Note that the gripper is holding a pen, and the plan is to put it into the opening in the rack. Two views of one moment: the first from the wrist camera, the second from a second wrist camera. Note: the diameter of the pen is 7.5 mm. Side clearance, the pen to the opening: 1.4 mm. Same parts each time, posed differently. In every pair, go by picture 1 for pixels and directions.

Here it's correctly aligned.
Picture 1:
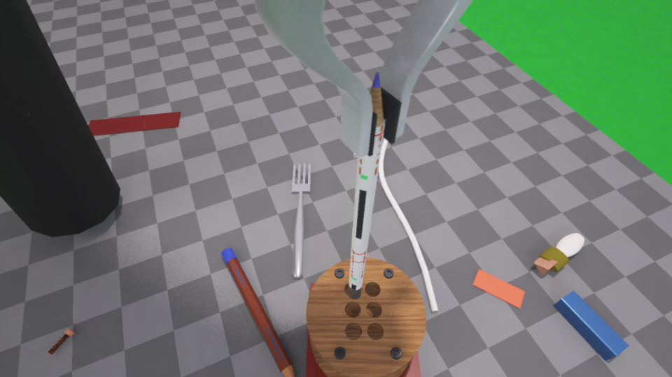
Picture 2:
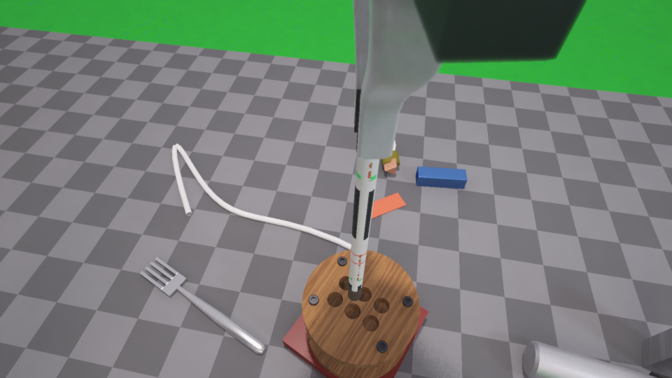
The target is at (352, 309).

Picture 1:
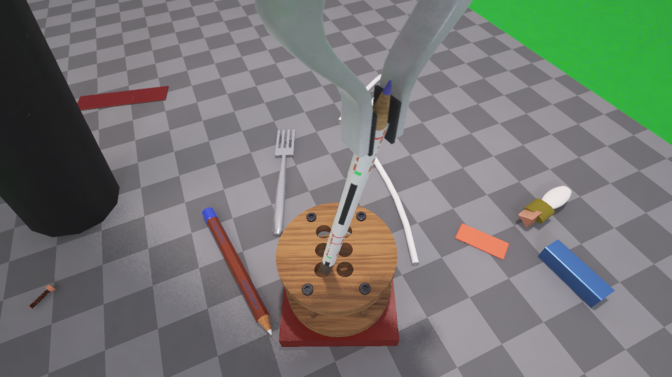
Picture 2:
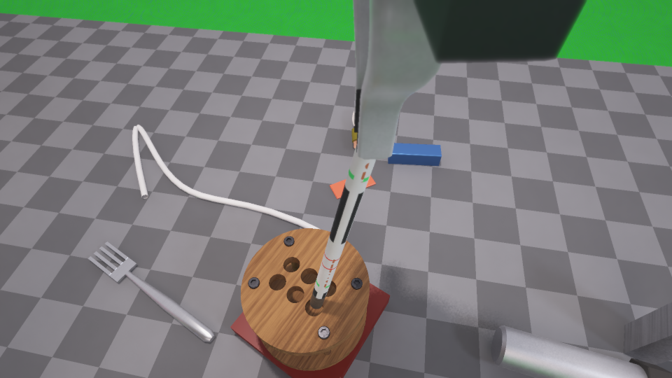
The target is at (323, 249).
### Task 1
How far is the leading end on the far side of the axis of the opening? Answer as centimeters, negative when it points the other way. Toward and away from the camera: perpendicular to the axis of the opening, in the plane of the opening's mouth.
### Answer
-1.4
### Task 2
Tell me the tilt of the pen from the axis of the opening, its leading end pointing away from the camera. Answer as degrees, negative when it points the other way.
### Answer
+8.7
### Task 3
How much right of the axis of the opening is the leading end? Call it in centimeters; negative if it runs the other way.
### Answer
0.0
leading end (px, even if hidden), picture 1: (325, 268)

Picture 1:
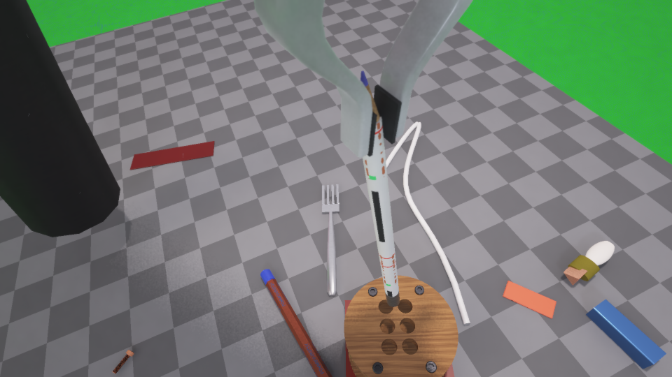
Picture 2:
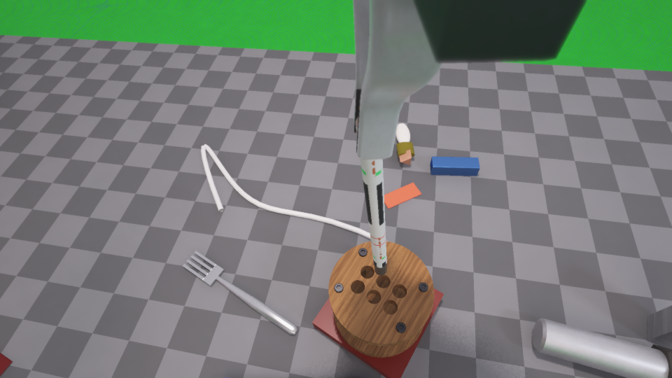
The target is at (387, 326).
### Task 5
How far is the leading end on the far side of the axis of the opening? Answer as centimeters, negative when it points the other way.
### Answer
-0.2
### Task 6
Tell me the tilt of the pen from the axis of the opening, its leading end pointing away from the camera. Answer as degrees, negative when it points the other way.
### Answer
-0.4
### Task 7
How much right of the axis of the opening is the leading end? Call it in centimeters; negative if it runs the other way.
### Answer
+0.2
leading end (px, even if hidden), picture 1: (393, 301)

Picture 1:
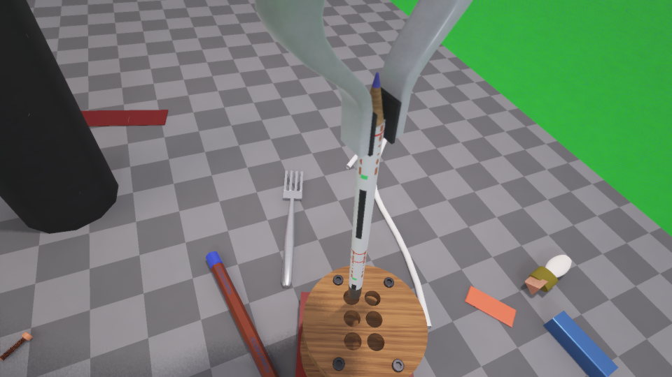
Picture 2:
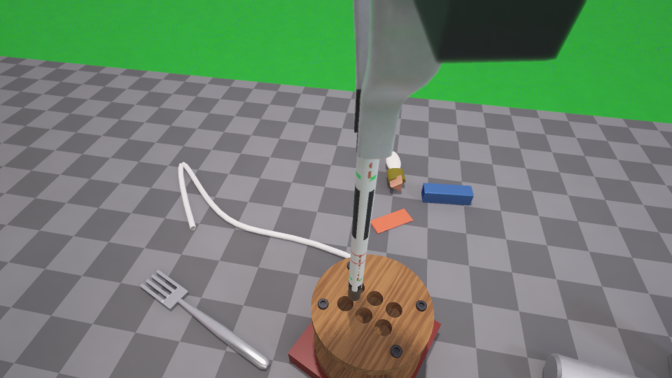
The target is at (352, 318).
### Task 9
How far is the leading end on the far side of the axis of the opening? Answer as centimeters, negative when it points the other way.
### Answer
+0.7
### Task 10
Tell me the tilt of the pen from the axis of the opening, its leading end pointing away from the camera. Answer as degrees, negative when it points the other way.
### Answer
+5.4
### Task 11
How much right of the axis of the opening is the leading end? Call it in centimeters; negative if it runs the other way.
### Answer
-0.3
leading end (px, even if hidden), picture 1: (354, 293)

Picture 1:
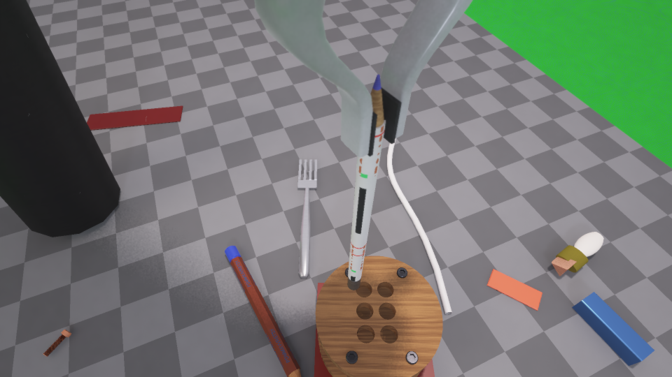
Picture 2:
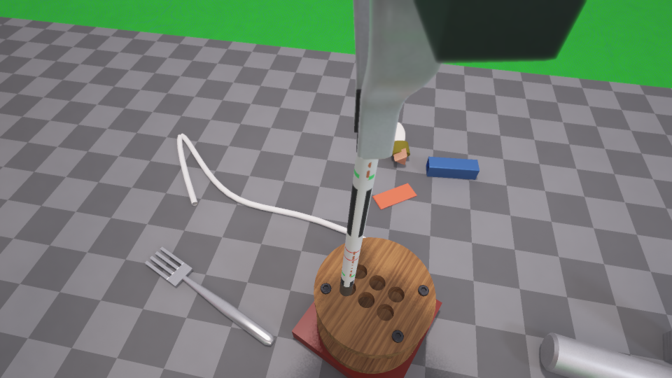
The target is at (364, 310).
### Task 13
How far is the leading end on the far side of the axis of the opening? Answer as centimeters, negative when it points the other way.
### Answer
+1.0
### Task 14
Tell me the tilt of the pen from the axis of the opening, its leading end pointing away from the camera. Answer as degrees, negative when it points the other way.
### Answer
+2.5
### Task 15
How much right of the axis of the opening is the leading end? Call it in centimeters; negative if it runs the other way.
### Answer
-0.9
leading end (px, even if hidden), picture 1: (353, 284)

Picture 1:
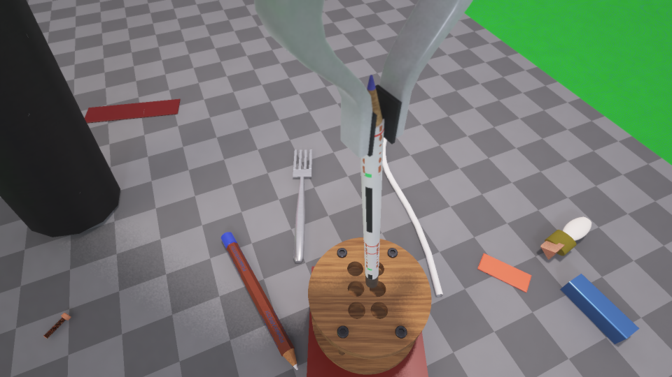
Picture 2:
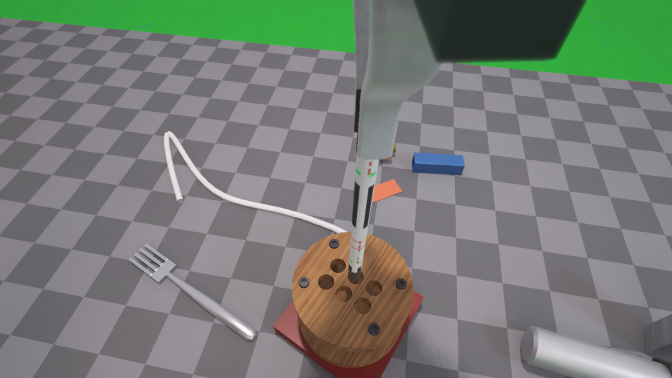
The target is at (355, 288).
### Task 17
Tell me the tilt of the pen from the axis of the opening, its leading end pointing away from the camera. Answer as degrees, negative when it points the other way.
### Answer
+3.9
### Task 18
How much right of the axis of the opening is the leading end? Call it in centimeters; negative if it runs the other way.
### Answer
+0.9
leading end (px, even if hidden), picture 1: (371, 282)
